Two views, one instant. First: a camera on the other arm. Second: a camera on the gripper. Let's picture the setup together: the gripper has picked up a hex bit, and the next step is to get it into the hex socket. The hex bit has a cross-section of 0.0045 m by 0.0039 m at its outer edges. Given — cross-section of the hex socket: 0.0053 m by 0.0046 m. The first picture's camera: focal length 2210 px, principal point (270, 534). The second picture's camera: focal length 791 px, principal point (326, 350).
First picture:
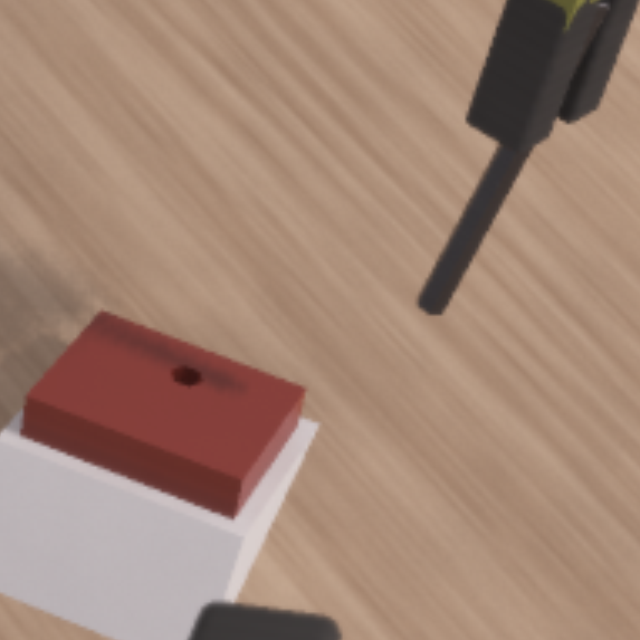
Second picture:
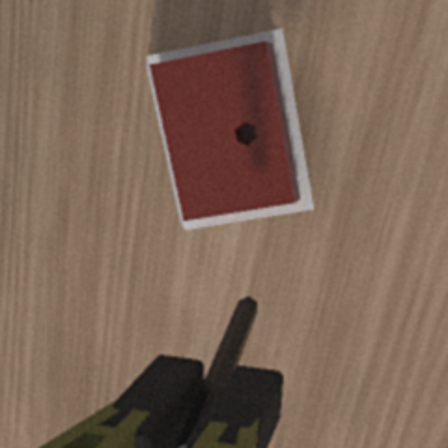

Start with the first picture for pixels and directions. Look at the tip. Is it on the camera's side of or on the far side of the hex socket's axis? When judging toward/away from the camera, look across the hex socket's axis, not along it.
camera's side
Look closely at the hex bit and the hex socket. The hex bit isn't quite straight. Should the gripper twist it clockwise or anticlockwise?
anticlockwise
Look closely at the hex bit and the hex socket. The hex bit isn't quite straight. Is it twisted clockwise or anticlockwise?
clockwise
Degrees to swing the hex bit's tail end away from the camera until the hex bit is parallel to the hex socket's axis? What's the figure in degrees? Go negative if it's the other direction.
+1.0
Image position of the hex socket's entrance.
(186, 376)
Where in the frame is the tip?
(429, 307)
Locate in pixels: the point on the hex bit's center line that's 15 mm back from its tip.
(473, 225)
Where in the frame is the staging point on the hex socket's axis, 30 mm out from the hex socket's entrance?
(219, 209)
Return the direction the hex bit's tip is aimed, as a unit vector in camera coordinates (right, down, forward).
[-0.36, 0.69, 0.63]
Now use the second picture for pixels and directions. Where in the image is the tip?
(248, 305)
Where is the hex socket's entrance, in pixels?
(245, 133)
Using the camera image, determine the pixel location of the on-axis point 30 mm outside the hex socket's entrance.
(208, 138)
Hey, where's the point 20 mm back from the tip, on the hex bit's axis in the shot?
(230, 351)
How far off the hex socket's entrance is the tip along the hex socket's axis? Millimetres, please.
26.6 mm
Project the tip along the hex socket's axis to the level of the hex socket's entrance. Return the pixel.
(274, 278)
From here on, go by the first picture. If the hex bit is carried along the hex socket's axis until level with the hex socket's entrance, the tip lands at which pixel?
(389, 452)
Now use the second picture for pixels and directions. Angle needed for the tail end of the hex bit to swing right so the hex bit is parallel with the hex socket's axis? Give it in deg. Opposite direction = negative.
-3.3
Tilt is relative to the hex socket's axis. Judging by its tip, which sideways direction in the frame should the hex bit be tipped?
Right
